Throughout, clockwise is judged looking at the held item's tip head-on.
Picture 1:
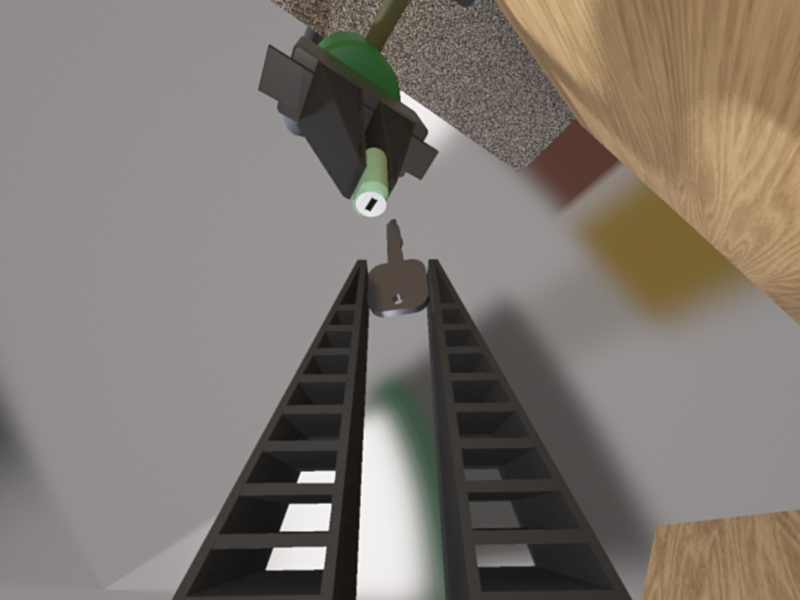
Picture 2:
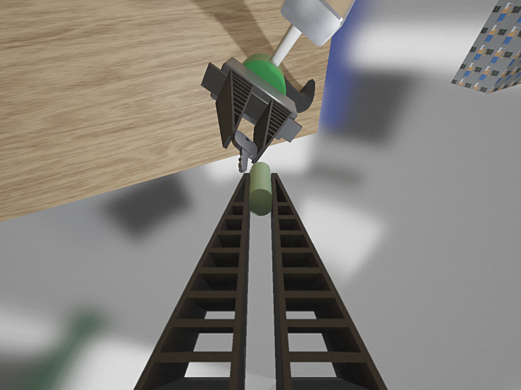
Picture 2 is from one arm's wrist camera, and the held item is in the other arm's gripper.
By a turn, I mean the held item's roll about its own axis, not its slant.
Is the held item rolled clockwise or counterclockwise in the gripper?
Clockwise
